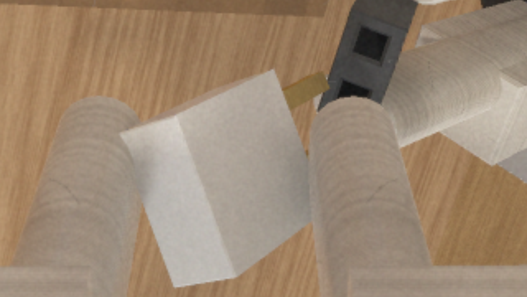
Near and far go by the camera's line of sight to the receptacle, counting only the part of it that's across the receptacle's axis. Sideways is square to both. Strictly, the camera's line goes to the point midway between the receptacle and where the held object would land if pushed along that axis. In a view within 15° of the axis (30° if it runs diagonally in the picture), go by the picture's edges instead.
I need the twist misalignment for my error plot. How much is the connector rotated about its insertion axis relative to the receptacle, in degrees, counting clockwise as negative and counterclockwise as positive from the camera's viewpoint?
43°

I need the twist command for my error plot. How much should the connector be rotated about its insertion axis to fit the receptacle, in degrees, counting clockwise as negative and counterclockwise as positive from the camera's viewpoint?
-43°

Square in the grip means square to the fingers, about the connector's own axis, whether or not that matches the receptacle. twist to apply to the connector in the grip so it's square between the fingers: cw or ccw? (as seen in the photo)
cw

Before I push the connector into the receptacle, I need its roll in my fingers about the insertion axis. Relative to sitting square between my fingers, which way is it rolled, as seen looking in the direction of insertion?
Counterclockwise

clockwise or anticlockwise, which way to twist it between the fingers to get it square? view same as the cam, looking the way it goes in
clockwise

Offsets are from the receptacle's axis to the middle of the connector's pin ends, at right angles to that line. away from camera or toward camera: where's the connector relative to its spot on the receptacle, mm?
away from camera, 5.7 mm

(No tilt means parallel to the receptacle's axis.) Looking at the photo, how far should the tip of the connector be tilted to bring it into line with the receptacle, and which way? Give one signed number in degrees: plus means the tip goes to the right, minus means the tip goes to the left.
-19°

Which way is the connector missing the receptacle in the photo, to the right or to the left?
It's missing it to the left.
